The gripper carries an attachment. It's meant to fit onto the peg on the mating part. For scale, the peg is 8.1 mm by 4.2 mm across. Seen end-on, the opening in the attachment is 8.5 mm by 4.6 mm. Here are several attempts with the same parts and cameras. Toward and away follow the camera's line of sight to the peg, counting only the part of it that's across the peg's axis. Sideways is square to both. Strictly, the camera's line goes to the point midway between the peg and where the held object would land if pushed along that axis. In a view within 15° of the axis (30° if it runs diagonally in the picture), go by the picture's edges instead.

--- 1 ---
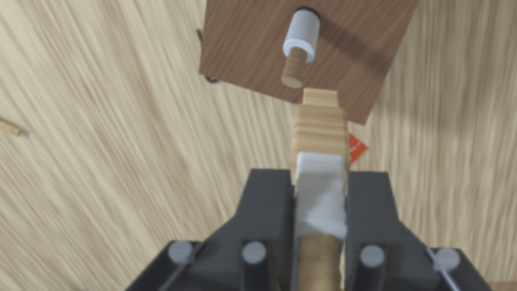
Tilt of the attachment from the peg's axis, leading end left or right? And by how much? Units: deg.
left, 3°

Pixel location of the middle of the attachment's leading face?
x=320, y=99

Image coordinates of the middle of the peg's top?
x=291, y=82

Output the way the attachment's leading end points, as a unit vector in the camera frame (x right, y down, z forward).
[-0.01, -0.70, 0.72]

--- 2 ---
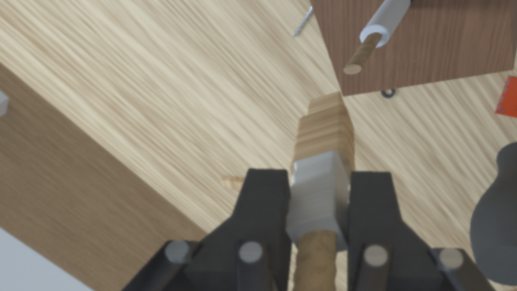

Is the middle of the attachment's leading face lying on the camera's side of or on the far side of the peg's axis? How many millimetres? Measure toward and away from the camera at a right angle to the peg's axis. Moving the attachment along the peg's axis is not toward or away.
0.0 mm

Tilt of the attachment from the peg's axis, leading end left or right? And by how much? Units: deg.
left, 13°

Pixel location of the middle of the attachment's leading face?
x=327, y=105

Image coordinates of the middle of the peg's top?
x=352, y=69

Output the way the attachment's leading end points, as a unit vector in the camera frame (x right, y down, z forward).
[0.03, -0.67, 0.74]

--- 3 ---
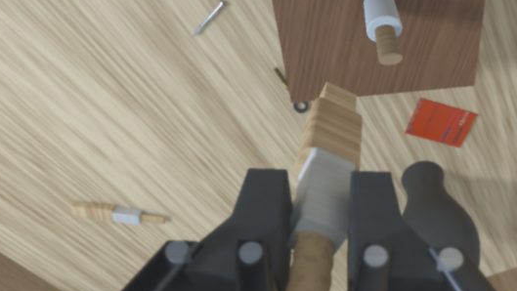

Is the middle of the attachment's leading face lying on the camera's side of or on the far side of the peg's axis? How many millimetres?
far side, 10.7 mm

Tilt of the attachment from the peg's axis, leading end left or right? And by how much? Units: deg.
right, 3°

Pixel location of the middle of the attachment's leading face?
x=337, y=97

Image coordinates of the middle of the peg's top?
x=390, y=59

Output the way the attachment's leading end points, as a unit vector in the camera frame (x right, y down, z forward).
[0.09, -0.71, 0.70]
